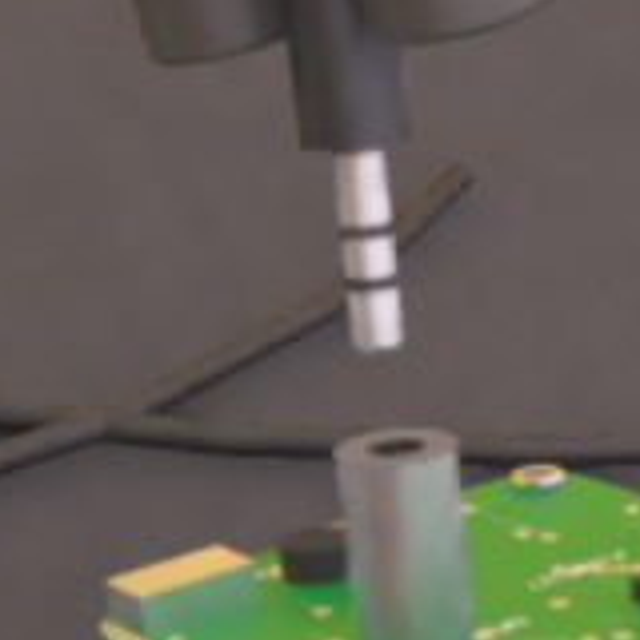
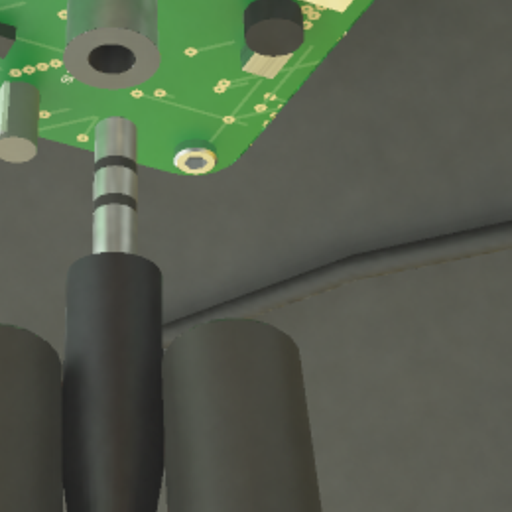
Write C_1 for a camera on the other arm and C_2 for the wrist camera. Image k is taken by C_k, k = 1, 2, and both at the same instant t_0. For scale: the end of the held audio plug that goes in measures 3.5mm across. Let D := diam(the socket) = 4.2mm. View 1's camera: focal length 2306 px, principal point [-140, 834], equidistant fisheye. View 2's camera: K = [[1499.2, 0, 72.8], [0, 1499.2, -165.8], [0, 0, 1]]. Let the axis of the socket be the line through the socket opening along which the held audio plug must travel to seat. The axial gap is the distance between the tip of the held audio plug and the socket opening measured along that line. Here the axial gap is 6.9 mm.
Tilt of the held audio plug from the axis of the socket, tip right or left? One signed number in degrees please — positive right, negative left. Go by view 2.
0
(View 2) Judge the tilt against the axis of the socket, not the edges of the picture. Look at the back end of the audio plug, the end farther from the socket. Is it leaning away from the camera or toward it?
Away
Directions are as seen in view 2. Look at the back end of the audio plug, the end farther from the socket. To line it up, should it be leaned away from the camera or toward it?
Toward it
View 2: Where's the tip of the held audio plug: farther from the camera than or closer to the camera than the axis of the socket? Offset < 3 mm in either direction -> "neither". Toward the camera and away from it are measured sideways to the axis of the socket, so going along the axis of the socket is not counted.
neither
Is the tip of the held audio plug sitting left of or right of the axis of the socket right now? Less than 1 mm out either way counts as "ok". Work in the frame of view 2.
ok
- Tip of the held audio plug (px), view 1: [378, 348]
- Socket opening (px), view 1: [395, 447]
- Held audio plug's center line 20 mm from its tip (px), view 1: [345, 53]
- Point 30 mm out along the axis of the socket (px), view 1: [338, 8]
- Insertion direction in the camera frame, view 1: [0.18, 0.89, 0.41]
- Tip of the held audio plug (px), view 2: [116, 124]
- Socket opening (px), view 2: [111, 58]
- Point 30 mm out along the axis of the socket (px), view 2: [106, 383]
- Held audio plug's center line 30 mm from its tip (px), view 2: [111, 485]
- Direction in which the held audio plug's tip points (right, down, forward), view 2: [0.03, -0.71, 0.71]
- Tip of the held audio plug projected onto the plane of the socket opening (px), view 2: [117, 58]
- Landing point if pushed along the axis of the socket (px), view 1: [390, 447]
